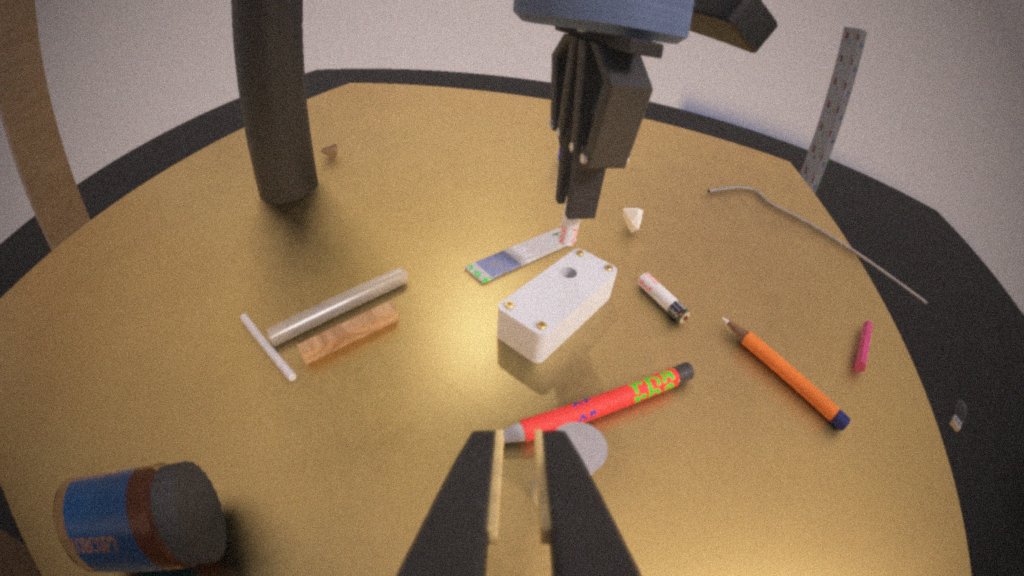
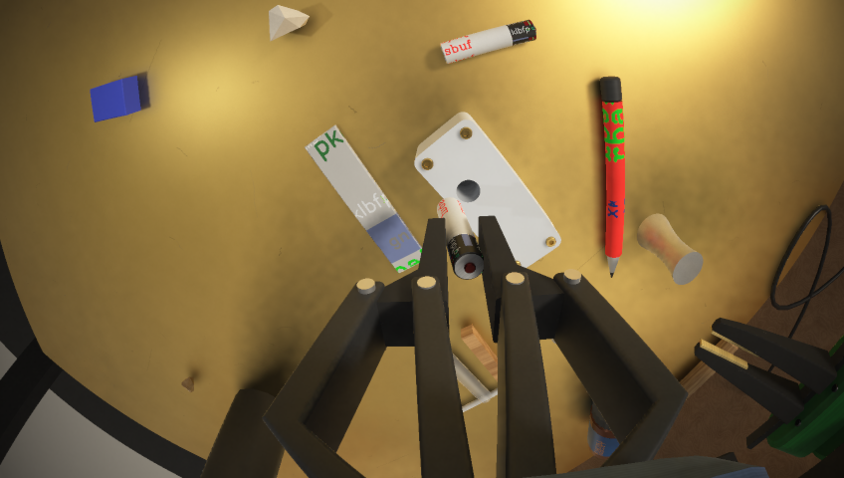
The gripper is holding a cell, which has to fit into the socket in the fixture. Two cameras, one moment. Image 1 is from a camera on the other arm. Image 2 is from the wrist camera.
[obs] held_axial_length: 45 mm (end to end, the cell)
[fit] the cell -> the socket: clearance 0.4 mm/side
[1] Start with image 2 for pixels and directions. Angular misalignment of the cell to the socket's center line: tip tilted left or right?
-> Left

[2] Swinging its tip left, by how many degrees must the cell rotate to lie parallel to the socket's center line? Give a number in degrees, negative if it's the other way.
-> -7

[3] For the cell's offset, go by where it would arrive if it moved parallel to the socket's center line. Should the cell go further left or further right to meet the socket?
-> right
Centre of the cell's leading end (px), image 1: (566, 240)
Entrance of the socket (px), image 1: (568, 272)
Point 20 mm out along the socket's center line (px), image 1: (573, 245)
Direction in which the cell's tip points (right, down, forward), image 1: [-0.09, 0.68, 0.72]
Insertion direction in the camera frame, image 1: [-0.07, 0.77, 0.64]
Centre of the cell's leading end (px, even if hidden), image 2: (449, 208)
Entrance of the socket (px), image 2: (468, 191)
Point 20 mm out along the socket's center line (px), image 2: (471, 209)
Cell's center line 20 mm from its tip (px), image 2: (456, 230)
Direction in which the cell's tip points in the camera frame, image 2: [-0.09, -0.49, 0.87]
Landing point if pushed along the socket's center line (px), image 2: (448, 193)
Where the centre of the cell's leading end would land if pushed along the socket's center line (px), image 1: (562, 263)

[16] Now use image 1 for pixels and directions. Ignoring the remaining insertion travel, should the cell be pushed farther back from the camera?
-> No.
